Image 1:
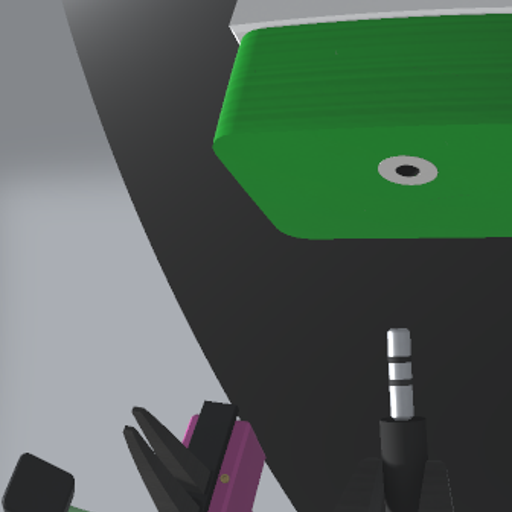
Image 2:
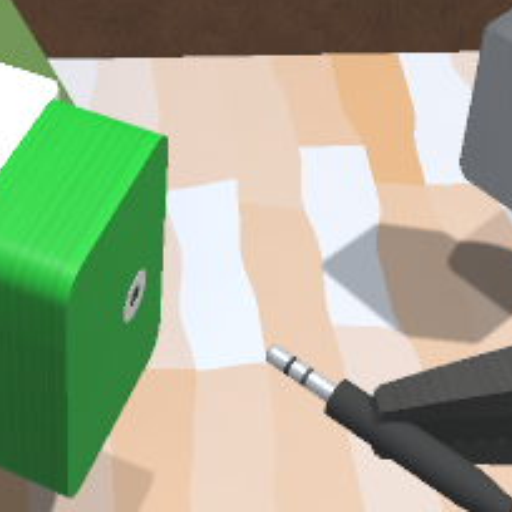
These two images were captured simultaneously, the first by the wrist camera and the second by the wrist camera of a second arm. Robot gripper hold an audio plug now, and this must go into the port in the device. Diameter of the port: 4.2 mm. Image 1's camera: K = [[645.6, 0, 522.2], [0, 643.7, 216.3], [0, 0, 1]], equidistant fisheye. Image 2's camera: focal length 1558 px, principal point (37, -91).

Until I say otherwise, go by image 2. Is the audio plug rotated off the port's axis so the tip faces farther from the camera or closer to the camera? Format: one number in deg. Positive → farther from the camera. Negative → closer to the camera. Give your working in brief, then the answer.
If it were straight, the audio plug would be seen about 81° from end-on
It's seen about 73° from end-on
Its back end leans 81 - 73 = 8° closer to the camera, so its tip points farther from the camera
Answer: 8

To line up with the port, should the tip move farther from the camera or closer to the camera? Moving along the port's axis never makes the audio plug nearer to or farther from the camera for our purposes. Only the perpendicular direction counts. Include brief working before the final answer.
Image 2: tip at (269, 351), port at (134, 295)
Image 1: tip at (398, 328), port at (407, 170)
Let g be the gap along the axis, d the offset away from image 2's camera, and s the offset downward in image 2
s ≈ 0.9 mm
In image 2 it looks 25.7 mm out along the axis: 0.97 g + 0.25 d = 25.7
In image 1 it looks 0.2 mm across the axis (right is positive): 0.64 d + 0.77 s = 0.2
Solving: g = 26.7 mm, d = -0.8 mm
Answer: Farther
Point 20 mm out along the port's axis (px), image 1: (399, 284)
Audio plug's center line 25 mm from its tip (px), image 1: (406, 487)
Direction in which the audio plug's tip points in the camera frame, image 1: [-0.05, -0.99, 0.16]
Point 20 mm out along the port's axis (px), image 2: (236, 333)
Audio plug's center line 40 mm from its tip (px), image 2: (469, 487)
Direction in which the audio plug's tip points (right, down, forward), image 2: [-0.74, -0.41, 0.53]
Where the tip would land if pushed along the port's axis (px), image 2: (132, 299)
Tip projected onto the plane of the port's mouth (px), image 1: (408, 174)

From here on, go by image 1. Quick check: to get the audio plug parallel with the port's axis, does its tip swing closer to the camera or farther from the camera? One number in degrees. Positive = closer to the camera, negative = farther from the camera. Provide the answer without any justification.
-15

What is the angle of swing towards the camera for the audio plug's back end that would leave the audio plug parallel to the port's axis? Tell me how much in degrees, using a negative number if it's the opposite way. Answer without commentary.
15
